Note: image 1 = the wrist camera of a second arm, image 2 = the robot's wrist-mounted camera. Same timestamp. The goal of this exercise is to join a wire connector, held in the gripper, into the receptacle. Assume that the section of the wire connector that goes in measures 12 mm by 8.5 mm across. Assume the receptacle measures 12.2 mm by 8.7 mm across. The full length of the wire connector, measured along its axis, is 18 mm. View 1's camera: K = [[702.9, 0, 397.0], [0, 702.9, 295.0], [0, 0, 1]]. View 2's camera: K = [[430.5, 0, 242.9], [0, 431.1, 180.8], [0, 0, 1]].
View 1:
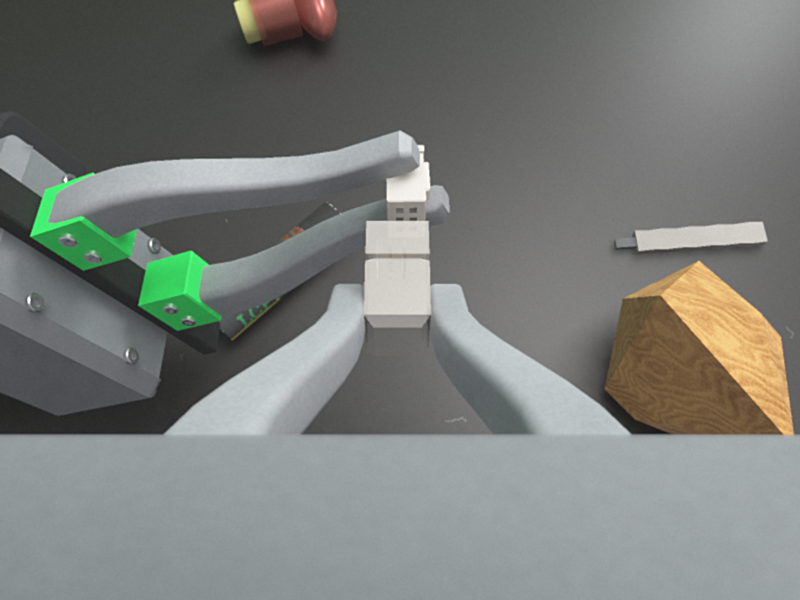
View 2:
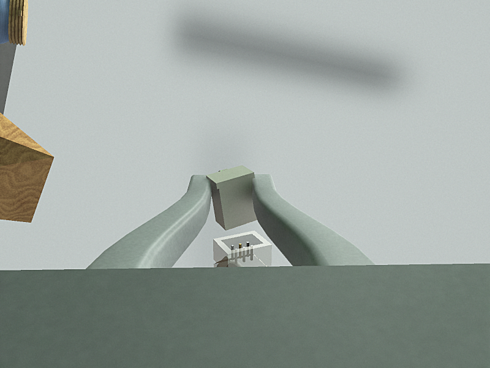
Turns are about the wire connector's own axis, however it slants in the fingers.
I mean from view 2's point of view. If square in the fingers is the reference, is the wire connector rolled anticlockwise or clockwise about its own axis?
anticlockwise

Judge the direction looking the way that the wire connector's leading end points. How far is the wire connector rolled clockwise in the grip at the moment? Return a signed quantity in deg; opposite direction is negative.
-24.4

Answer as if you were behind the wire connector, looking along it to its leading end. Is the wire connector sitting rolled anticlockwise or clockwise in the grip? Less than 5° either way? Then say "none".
anticlockwise

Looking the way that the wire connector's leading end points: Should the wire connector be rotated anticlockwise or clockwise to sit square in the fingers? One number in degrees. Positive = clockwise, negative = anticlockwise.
24.4
